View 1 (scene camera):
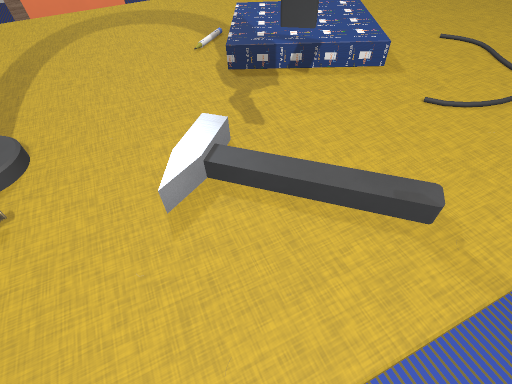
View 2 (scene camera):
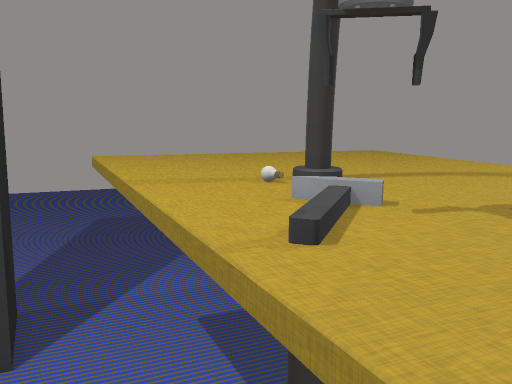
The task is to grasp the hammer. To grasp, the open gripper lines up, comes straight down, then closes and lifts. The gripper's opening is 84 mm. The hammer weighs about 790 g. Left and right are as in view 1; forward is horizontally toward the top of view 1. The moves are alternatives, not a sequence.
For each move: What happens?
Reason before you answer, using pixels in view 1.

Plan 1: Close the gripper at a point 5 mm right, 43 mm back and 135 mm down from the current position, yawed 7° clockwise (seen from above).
Open fingertips: (292, 211) and (314, 152)
Their height above the table: 10 mm
Way in: clear.
The fingers overlap it by 13 mm from their tips.
Width at the pads: 28 mm
Once gripped, the pads press on it head-on.
Weight: about 790 g
Center of mass: (209, 155), 101 mm horizontally from the middle of where it's gripped
That's more twist than the pads can resist.
Answer: It swings in the fingers, since they grip too far from its center of mass.

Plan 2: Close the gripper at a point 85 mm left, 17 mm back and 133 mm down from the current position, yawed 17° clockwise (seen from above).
Open fingertips: (187, 188) and (236, 140)
Their height above the table: 12 mm
Way in: a finger hits the hammer at (180, 173).
Answer: A finger hits the hammer on the way in.
